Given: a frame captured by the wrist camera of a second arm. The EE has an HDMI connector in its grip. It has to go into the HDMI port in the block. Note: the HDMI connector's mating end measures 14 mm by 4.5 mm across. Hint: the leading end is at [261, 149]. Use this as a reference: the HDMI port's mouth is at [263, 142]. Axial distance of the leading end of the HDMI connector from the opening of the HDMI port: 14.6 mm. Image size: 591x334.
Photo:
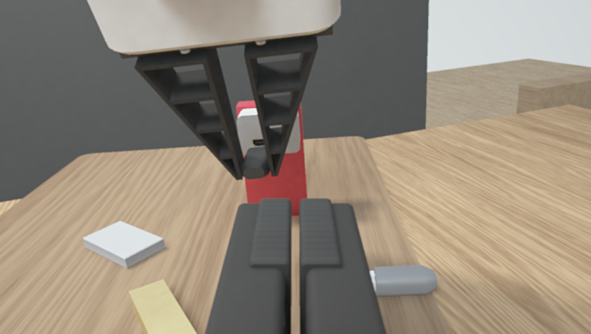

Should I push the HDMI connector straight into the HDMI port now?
Not yet. Turn the HDMI connector 2° clockwise, as seen from its rear end. Then guide it straight in.
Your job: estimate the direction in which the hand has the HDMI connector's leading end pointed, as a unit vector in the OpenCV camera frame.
[0.03, -0.35, 0.94]
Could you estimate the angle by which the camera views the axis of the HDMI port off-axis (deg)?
18
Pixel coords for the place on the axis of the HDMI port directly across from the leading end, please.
[261, 149]
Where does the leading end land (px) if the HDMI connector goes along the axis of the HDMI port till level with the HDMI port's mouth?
[263, 142]
